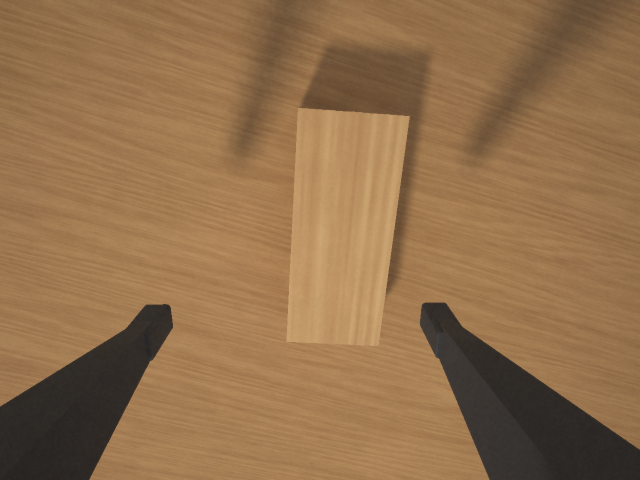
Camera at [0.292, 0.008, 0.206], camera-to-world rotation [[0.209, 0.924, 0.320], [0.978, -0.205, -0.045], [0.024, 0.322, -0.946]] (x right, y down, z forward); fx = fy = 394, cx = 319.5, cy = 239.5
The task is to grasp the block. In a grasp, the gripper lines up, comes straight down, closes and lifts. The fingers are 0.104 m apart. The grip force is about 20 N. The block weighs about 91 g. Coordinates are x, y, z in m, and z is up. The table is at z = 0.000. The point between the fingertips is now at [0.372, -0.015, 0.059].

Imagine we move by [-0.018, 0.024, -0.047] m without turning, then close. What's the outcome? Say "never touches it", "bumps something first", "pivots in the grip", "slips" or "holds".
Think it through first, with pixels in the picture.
Open fingertips: [236, 230] and [438, 229]
Their height above the table: 0.012 m
Way in: clear.
The fingers overlap it by 0.015 m from their tips.
Width at the pads: 0.048 m
Once gripped, the pads press on it head-on.
Weight: about 91 g
Center of mass: [340, 231], 0.000 m horizontally from the middle of where it's gripped
The pads can hold that.
Answer: holds
